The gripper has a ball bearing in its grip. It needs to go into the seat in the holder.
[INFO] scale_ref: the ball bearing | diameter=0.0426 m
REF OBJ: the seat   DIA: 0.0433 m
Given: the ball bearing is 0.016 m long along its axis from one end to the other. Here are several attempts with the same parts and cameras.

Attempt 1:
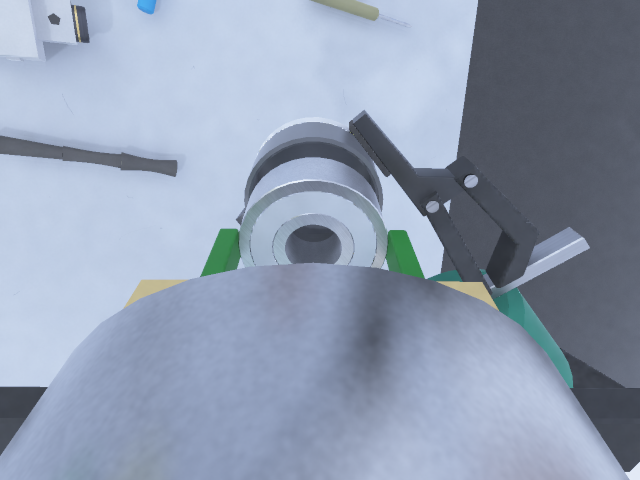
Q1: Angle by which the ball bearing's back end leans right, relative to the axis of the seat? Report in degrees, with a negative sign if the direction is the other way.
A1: 0
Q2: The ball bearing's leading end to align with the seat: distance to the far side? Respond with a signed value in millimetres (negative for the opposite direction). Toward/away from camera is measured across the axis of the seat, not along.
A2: 0.0
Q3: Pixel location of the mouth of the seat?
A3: [313, 205]
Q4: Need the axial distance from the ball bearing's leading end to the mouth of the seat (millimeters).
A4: 10.7

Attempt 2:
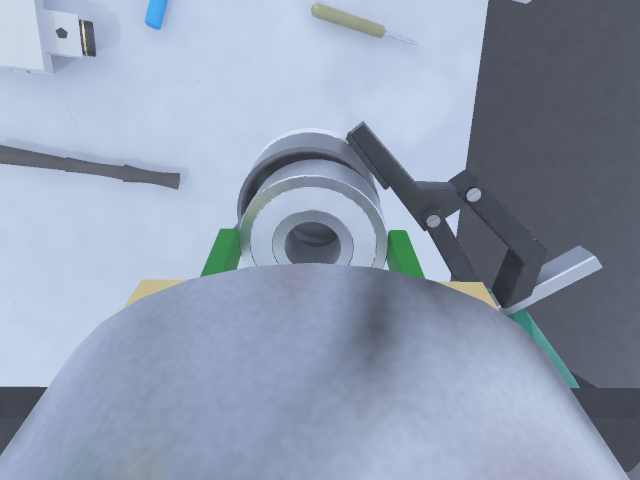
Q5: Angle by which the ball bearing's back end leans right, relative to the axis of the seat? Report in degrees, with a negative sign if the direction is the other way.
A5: -3
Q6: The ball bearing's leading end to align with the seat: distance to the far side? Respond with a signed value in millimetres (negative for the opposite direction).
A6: 0.0
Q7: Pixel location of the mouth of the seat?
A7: [308, 217]
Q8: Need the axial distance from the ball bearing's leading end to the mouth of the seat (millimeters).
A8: 4.3

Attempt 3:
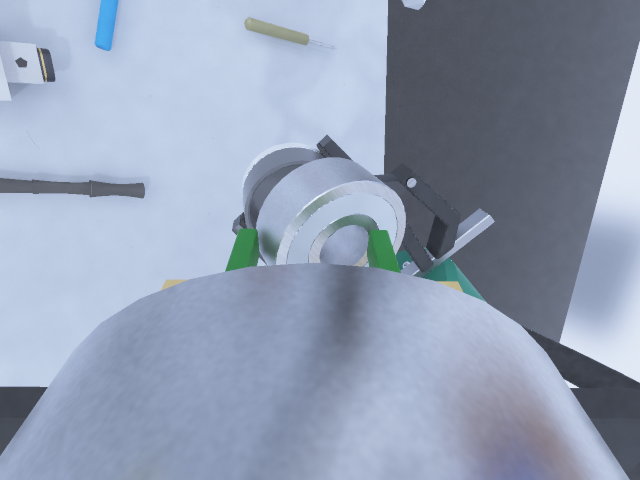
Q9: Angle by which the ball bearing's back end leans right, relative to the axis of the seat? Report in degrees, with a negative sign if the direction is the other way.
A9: 11
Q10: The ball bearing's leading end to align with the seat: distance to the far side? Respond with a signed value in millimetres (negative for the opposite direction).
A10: 19.0
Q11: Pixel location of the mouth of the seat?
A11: [299, 212]
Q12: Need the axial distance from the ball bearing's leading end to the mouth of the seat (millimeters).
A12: 43.0

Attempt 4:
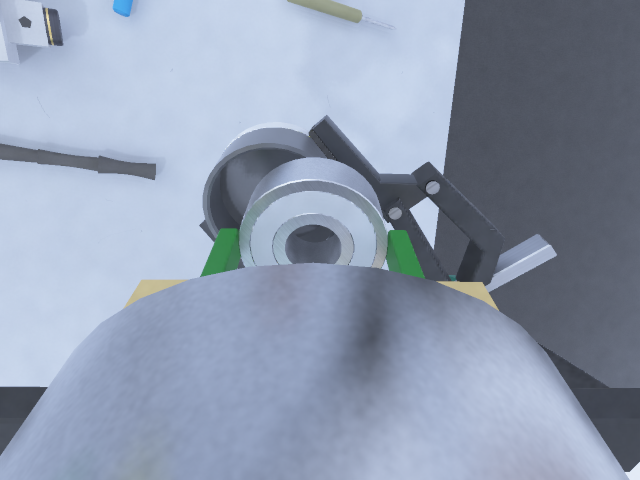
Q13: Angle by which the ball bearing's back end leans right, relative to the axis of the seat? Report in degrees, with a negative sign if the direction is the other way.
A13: -1
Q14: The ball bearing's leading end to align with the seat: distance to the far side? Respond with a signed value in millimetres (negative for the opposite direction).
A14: 2.8
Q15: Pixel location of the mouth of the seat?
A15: [273, 211]
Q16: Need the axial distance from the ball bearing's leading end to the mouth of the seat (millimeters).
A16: 8.0

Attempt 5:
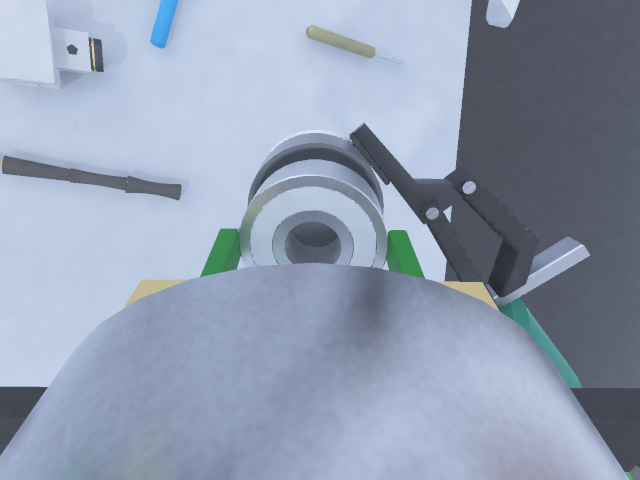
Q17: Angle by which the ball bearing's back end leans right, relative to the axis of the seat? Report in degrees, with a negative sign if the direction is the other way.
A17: -3
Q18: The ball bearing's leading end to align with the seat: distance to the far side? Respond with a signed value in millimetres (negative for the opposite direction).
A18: 0.2
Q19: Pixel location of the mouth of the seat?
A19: [315, 211]
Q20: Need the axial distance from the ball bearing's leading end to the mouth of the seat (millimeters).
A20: 11.8

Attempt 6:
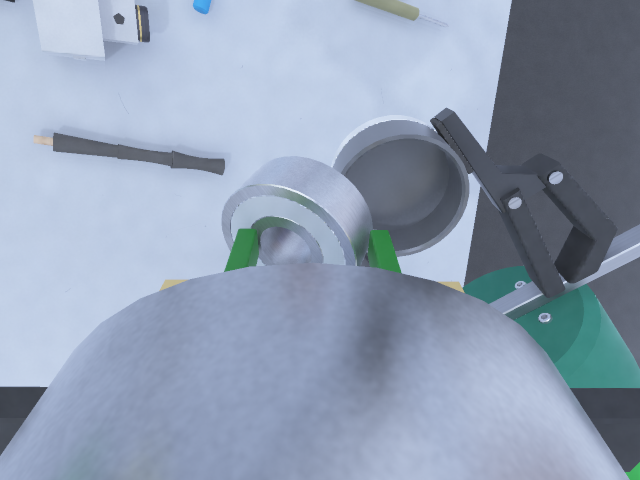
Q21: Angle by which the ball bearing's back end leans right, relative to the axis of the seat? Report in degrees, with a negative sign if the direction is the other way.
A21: -24
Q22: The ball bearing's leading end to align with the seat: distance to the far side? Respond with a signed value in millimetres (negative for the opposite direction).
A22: 8.7
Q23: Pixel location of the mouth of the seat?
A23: [400, 201]
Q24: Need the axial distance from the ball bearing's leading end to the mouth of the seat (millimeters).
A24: 14.1
